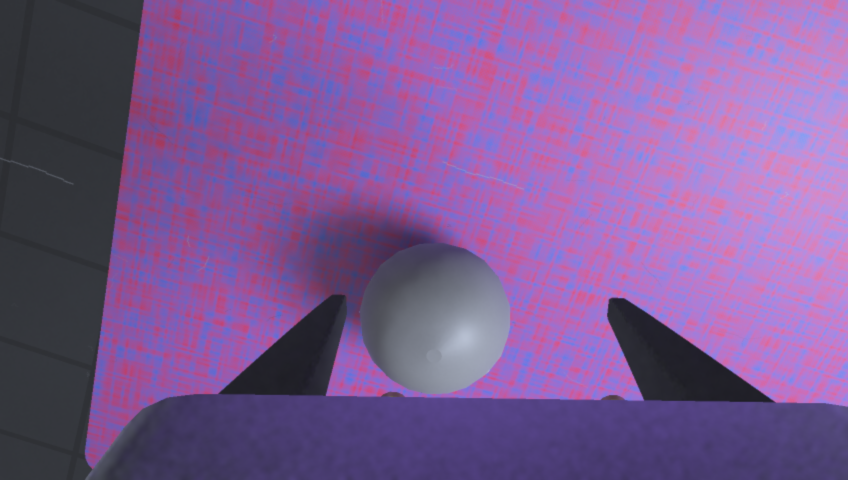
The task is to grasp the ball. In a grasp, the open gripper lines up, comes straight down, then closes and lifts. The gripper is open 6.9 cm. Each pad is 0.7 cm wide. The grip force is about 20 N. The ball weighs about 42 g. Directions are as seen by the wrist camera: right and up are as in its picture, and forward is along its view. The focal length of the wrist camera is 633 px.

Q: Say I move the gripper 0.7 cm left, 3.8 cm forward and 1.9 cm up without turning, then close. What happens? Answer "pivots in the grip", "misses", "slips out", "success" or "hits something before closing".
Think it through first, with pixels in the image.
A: Open fingertips: (339, 233) and (552, 235)
Their height above the table: 2.8 cm
Way in: clear.
Between the pads: nothing. They close 0.3 cm to the side of it.
Answer: misses
